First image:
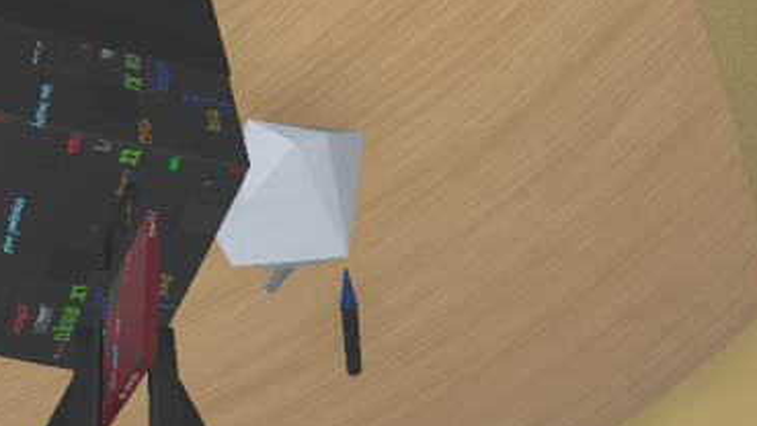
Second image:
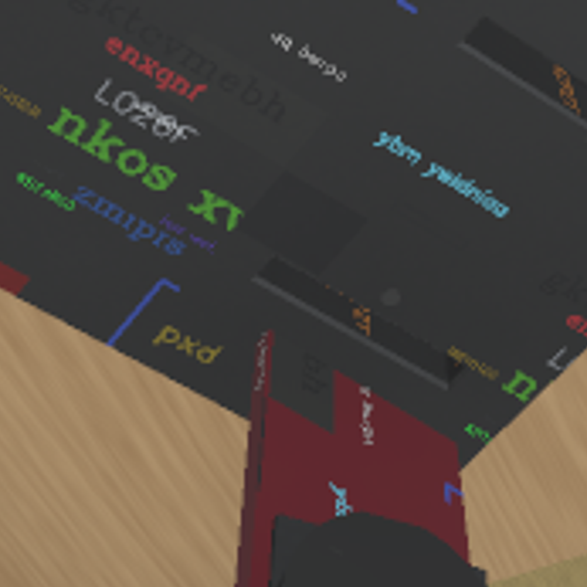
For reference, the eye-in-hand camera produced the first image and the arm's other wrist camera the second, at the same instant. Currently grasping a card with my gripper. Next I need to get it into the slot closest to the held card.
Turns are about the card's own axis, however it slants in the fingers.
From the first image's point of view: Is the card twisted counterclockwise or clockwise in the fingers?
clockwise
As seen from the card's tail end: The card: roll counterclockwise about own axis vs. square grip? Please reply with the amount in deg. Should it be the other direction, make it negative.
-17
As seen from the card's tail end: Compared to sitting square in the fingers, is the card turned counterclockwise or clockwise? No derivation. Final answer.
clockwise
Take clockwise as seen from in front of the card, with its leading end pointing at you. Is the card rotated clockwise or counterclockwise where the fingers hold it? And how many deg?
counterclockwise, 17°
